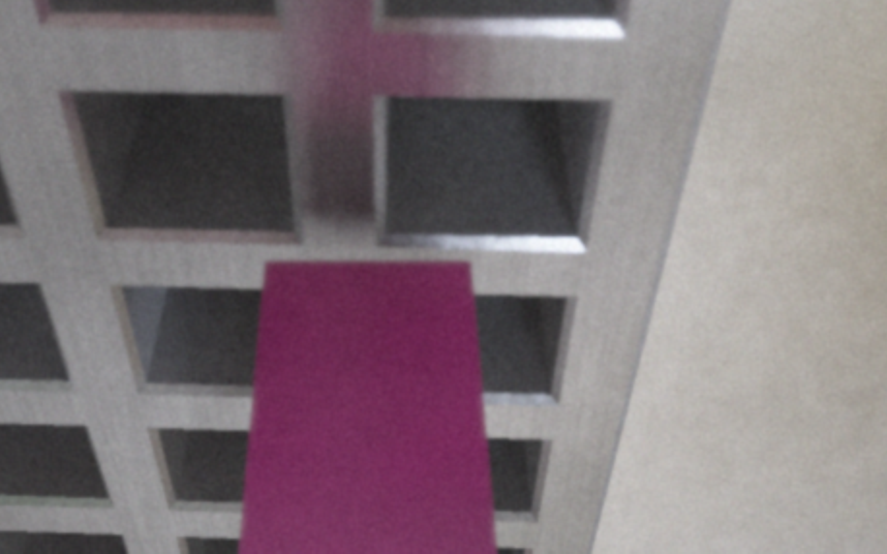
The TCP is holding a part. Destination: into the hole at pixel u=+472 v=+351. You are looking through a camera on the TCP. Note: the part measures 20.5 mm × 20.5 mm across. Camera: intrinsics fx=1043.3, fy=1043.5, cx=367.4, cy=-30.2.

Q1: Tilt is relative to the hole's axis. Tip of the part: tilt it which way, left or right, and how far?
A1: 2° to the right

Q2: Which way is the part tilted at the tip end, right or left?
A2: Left

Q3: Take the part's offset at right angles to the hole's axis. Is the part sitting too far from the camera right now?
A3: No

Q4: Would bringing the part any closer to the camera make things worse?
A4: Yes

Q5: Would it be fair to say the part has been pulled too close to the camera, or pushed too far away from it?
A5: pulled

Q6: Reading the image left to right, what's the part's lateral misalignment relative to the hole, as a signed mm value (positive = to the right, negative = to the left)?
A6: -11.9 mm

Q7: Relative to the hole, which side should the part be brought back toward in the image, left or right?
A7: Right

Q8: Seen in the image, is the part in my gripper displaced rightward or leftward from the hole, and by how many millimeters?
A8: Leftward, 11.9 mm

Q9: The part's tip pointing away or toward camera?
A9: toward
